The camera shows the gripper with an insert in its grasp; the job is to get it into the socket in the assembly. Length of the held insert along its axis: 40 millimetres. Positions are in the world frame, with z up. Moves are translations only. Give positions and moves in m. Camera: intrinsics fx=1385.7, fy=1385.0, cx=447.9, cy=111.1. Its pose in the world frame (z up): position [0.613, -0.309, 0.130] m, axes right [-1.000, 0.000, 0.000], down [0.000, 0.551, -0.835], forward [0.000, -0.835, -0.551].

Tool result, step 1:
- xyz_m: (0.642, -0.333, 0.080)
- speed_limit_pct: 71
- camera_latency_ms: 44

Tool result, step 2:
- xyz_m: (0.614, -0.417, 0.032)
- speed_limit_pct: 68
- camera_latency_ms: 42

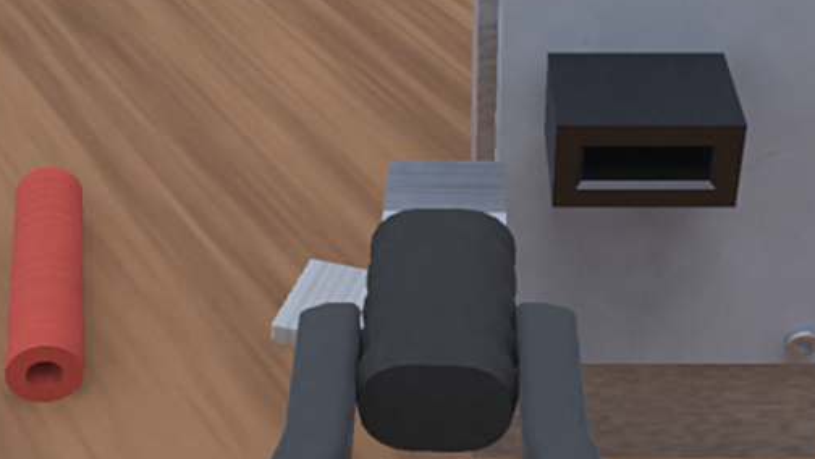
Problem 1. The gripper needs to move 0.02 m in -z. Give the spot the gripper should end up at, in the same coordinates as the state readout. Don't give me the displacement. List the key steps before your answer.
Now at (0.614, -0.417, 0.032)
Move by (0.000, 0.000, -0.020)
x: 0.614 + 0.000 = 0.614
y: -0.417 + 0.000 = -0.417
z: 0.032 - 0.020 = 0.012
=> (0.614, -0.417, 0.012)

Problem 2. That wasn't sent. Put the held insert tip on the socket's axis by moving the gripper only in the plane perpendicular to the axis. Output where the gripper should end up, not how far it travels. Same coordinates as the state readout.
(0.590, -0.417, 0.032)

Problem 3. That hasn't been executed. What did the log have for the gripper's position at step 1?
(0.642, -0.333, 0.080)
